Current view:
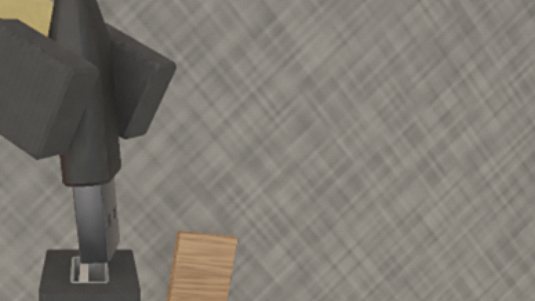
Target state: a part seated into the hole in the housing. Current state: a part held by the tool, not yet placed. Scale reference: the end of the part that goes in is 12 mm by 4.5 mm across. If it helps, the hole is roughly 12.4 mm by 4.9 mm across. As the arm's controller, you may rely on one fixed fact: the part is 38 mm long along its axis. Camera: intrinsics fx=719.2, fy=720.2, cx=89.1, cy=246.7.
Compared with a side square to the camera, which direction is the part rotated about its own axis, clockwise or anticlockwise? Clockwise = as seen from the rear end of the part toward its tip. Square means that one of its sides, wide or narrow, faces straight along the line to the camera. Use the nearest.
Clockwise
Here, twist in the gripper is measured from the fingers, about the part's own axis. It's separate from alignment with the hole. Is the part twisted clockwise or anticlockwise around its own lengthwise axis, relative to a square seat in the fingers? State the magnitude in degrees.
21.4° anticlockwise
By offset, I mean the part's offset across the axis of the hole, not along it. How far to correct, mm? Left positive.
2 mm
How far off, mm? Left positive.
-2 mm
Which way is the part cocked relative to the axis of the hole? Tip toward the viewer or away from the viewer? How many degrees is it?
1.8° toward
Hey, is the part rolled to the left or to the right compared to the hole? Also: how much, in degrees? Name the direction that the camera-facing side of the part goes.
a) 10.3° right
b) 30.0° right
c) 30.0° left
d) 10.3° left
d
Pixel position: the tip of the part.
x=101, y=252
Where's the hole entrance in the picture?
x=89, y=269
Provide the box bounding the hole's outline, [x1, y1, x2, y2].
[73, 257, 105, 282]
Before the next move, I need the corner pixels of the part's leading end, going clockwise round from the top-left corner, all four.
x=93, y=243, x=120, y=242, x=109, y=263, x=80, y=264
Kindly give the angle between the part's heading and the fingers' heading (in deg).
58.4
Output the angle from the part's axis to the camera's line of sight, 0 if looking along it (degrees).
74.9
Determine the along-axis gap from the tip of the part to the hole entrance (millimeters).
3
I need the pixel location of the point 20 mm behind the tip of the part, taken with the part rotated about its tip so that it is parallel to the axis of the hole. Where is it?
x=101, y=124
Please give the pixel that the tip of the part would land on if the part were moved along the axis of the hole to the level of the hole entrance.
x=101, y=269
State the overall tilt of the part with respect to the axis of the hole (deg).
6.1
